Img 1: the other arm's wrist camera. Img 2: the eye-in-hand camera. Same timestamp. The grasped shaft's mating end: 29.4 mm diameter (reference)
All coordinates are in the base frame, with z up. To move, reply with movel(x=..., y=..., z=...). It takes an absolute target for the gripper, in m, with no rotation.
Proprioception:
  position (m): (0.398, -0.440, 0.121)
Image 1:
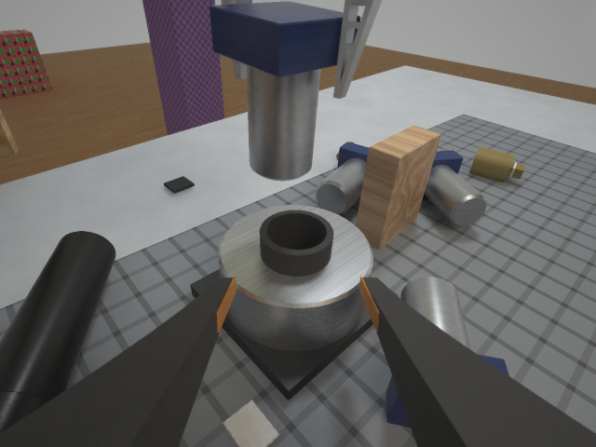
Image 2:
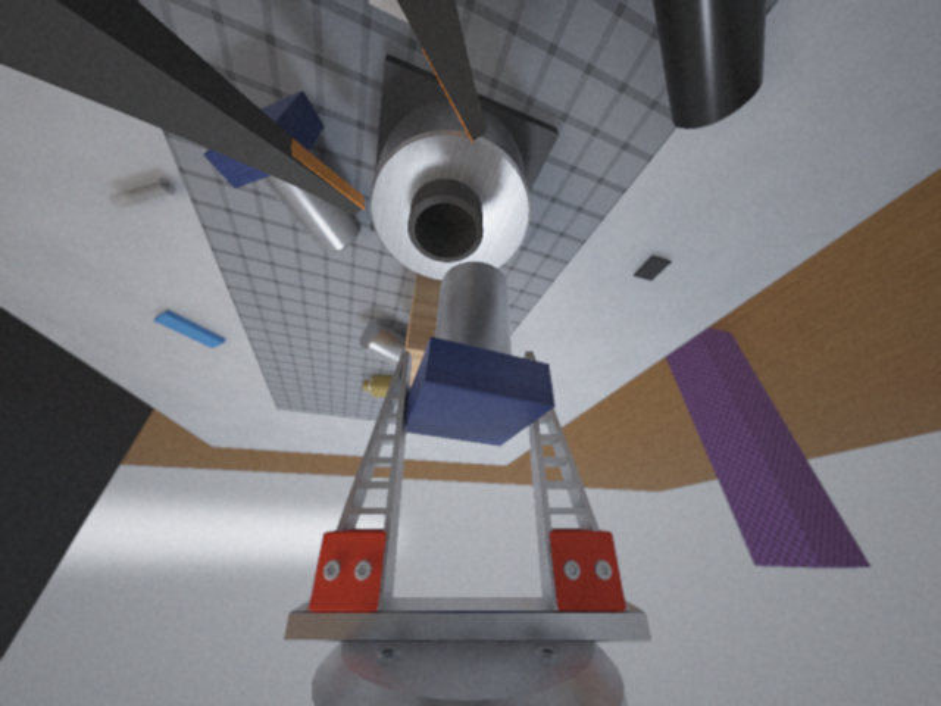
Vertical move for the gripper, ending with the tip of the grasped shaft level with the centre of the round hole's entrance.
movel(x=0.398, y=-0.440, z=0.093)
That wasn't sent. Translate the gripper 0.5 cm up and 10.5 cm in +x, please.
movel(x=0.503, y=-0.440, z=0.126)
